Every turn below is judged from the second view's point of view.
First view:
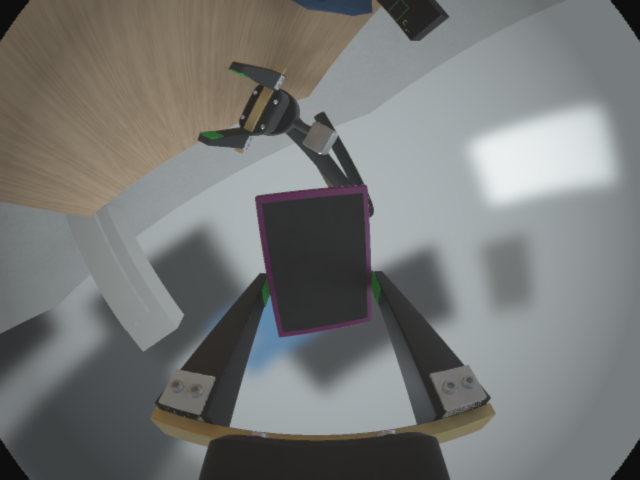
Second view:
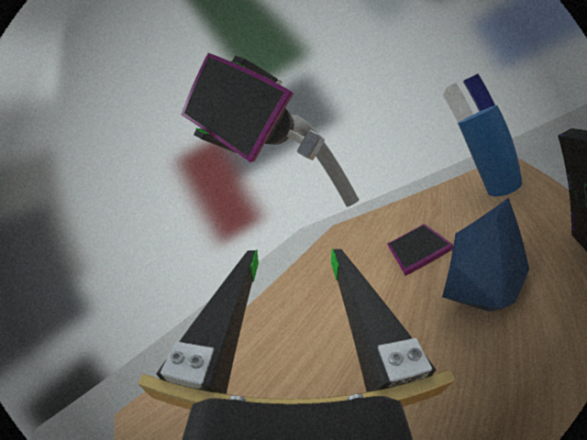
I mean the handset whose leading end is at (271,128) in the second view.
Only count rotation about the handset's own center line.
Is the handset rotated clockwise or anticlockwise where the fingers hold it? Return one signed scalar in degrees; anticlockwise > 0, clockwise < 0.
10
